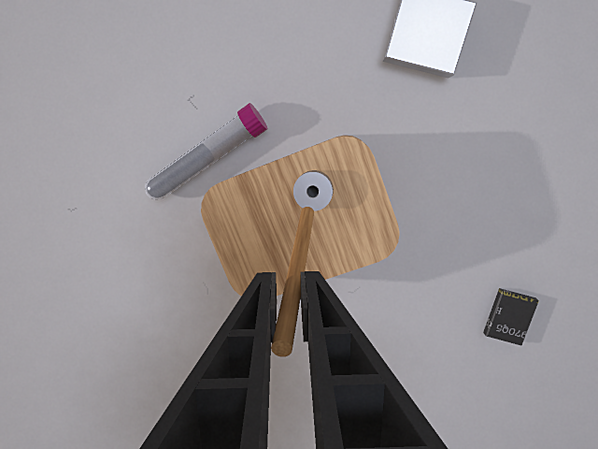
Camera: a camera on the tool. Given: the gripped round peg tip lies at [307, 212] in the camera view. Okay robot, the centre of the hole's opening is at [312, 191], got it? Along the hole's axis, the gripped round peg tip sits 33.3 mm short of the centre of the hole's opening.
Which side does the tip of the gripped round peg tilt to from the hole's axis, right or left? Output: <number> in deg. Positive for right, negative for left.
0

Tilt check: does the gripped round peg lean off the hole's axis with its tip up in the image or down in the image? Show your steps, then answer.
Tip at [307, 212]
50 mm back along its center line: [289, 309]
If it were straight, that would be at [285, 254]
The difference has a component of 57.3 px down in the image
At about 4.48 px/mm, that's 57.3 / 4.48 = 12.8 mm
Its back end leans asin(12.8 / 50) = 15° that way, so its tip points up in the image
Final answer: up

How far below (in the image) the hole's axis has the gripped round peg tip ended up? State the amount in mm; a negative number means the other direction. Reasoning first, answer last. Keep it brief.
Tip at [307, 212], hole at [312, 191]
Gap along the axis ≈ 33.3 mm
Pushed straight in, it lands at [315, 197]
Its miss has a component of 5.5 px down in the image
Scale that way ≈ 2.59 px/mm
Offset = 5.5 / 2.59 = 2.1 mm
Final answer: 2.1
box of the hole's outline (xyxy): [306, 185, 318, 197]
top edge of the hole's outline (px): [312, 185]
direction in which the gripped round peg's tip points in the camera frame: [0.10, -0.45, 0.89]
